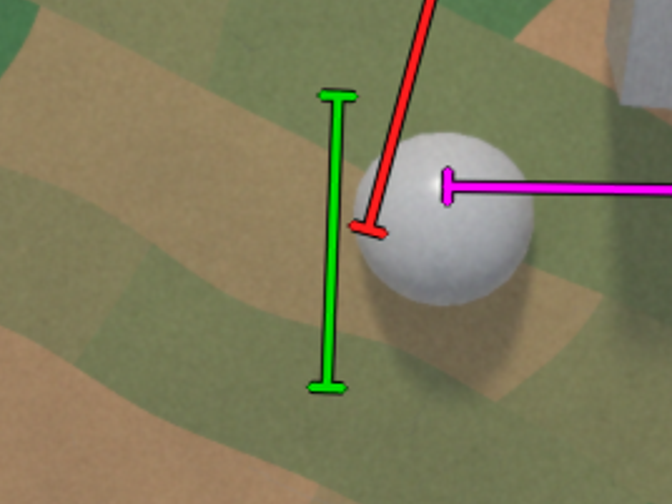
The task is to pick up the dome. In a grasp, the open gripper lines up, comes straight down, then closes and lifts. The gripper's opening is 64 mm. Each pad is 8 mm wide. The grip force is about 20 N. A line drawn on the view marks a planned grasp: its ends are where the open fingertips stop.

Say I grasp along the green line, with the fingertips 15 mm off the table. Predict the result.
The fingers miss it, and close on air.
